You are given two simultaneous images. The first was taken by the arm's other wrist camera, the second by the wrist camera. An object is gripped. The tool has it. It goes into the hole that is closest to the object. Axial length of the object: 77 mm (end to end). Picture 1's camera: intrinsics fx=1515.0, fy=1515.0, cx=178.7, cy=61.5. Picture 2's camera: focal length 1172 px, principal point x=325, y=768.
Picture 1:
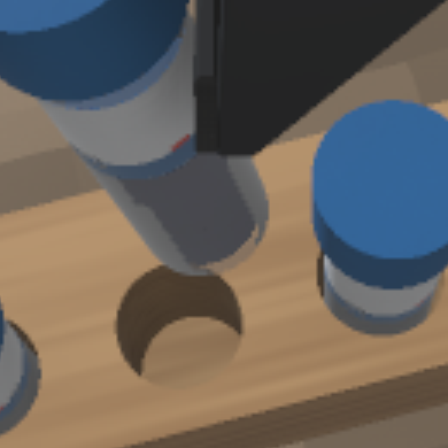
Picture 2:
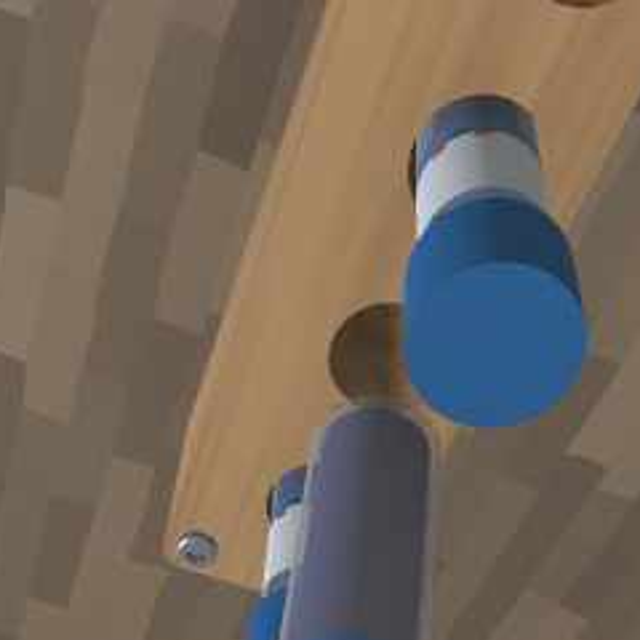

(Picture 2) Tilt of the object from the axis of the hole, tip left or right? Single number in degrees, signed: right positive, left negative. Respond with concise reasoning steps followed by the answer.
Tip at x=376, y=444
20 mm back along its center line: x=363, y=560
If it were straight, that would be at x=374, y=549
The difference has a component of 11.0 px left
At about 8.96 px/mm, that's 11.0 / 8.96 = 1.2 mm
Its back end leans asin(1.2 / 20) = 3° that way, so its tip points right
So: 3

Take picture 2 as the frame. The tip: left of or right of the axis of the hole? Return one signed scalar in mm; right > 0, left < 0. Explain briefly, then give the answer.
Tip at x=376, y=444, hole at x=389, y=360
Gap along the axis ≈ 32.8 mm
Pushed straight in, it lands at x=379, y=306
Its miss has a component of 10.5 px left
Scale that way ≈ 7.01 px/mm
Offset = 10.5 / 7.01 = 1.5 mm
So: -1.5

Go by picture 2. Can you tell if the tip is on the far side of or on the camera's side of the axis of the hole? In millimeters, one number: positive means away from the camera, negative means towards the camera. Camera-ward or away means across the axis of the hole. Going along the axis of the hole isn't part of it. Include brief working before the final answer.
Picture 2: tip at x=376, y=444, hole at x=389, y=360
Picture 1: tip at x=205, y=214, hole at x=179, y=324
Let g be the gap along the axis, d the offset away from picture 2's camera, and s the offset to the right in picture 2
s ≈ -1.5 mm
In picture 2 it looks 9.6 mm out along the axis: 0.51 g + 0.86 d + 0.01 s = 9.6
In picture 1 it looks 7.7 mm across the axis (right is positive): -0.97 d + 0.25 s = 7.7
Solving: g = 32.9 mm, d = -8.3 mm
So: -8.3

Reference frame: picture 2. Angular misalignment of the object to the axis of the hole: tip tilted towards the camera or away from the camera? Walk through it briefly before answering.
If it were straight, the object would be seen about 35° from end-on
It's seen about 39° from end-on
Its back end leans 39 - 35 = 4° away from the camera, so its tip points towards the camera
So: towards
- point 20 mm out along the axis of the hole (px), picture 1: x=166, y=290
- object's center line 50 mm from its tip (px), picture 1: x=113, y=55
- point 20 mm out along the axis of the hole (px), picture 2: x=388, y=441
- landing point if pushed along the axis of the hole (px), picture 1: x=221, y=281

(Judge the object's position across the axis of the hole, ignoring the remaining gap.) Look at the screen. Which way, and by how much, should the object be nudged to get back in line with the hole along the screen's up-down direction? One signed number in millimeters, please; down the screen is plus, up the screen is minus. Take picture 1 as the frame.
+6.0 mm

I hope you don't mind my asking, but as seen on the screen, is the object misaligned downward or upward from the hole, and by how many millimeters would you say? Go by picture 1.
Upward, 6.0 mm

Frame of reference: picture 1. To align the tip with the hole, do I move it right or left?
left

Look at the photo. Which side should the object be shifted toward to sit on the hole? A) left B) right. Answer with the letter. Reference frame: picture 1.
A
